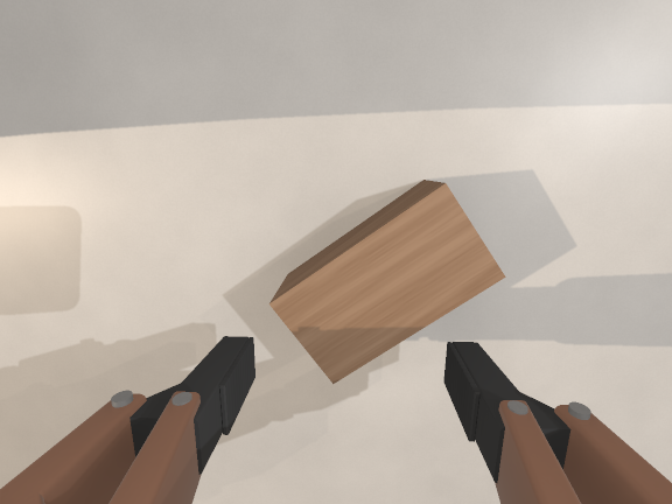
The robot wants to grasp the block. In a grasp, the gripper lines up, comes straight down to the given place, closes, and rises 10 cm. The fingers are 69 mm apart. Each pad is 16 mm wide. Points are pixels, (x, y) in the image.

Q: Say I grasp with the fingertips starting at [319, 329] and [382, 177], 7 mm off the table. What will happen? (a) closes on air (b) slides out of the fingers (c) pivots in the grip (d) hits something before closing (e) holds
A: d
